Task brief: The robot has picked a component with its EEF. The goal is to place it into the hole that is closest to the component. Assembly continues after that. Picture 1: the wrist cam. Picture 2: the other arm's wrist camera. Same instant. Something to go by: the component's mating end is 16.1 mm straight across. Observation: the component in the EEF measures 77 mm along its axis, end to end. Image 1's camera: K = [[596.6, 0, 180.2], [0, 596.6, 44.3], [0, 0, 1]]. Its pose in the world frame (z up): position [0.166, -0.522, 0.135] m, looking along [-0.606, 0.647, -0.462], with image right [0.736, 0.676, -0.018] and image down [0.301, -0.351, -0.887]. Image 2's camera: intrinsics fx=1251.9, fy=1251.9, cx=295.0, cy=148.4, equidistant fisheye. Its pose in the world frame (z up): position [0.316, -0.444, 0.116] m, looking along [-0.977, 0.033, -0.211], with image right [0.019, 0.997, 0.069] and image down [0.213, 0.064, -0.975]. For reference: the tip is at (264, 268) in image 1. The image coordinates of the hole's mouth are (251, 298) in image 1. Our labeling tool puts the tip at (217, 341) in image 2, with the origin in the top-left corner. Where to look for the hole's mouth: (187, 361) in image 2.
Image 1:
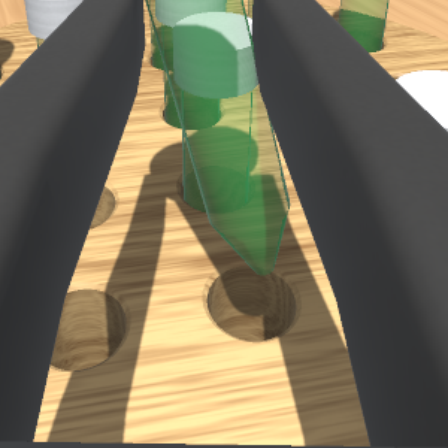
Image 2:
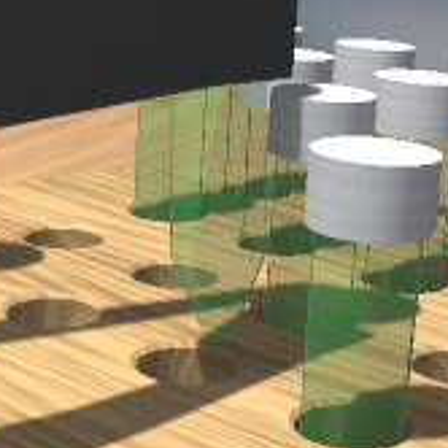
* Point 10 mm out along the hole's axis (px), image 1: (253, 261)
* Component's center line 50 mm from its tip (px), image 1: (204, 39)
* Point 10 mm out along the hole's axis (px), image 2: (190, 306)
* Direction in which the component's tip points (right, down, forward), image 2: [-0.01, 1.00, -0.06]
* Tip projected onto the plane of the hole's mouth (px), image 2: (216, 362)
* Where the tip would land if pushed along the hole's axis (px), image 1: (263, 281)

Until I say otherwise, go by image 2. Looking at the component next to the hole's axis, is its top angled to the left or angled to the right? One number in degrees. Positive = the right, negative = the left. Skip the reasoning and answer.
-3

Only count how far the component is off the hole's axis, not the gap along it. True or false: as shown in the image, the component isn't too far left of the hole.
True

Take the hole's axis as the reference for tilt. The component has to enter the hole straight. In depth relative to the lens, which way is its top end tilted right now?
Away from the lens

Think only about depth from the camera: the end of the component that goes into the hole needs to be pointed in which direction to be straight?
Away from the camera

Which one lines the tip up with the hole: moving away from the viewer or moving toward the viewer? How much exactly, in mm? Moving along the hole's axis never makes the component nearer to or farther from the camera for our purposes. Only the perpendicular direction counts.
Toward, 0.4 mm

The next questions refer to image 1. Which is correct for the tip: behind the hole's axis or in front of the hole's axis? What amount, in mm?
Behind, 4.3 mm

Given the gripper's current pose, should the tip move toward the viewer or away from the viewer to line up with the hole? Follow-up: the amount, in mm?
Toward, 4.3 mm
